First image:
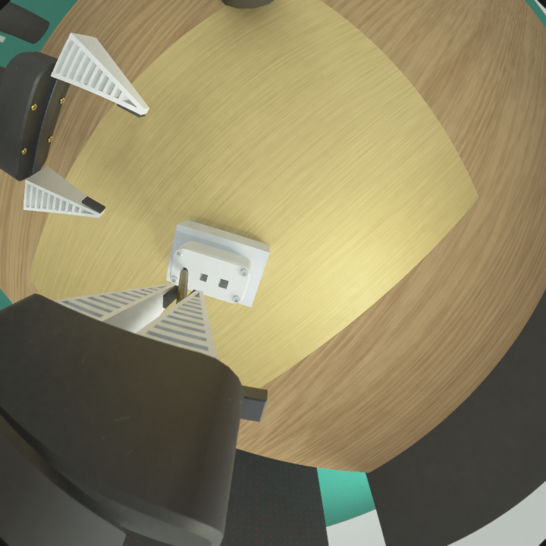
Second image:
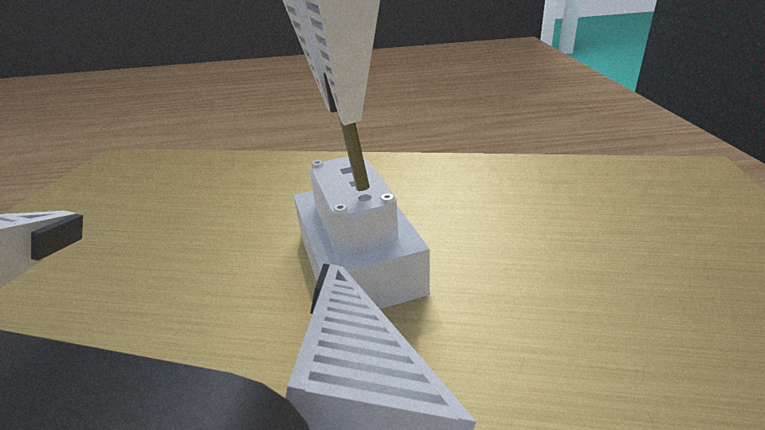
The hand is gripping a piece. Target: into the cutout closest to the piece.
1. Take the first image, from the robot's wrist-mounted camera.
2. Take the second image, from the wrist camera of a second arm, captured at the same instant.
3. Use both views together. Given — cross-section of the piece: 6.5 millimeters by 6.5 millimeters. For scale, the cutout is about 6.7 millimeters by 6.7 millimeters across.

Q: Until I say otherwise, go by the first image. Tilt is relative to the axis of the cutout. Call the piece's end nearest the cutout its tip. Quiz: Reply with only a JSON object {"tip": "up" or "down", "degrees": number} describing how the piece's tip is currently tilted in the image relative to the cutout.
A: {"tip": "up", "degrees": 2}

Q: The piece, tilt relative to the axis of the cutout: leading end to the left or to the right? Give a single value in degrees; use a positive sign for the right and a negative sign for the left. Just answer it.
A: -17

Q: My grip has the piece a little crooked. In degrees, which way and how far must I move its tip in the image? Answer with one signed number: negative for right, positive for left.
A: -17°

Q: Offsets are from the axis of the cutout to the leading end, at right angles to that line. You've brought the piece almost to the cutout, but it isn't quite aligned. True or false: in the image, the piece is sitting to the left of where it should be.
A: False
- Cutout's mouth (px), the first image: [184, 271]
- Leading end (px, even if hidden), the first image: [184, 273]
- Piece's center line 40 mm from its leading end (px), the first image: [182, 295]
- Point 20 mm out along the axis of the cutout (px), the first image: [175, 280]
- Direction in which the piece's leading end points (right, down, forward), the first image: [-0.31, -0.35, 0.88]
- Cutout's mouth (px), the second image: [364, 197]
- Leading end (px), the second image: [363, 189]
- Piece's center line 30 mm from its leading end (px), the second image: [349, 129]
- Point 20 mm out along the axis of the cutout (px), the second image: [361, 161]
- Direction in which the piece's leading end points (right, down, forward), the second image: [0.21, 0.94, 0.29]
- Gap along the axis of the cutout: 4.0 mm
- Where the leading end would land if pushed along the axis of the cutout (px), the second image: [363, 196]
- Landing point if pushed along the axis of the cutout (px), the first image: [185, 271]

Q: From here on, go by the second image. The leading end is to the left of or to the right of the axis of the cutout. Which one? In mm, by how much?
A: Left, 0.4 mm

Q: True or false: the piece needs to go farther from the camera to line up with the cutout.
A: False

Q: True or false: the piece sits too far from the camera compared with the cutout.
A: True
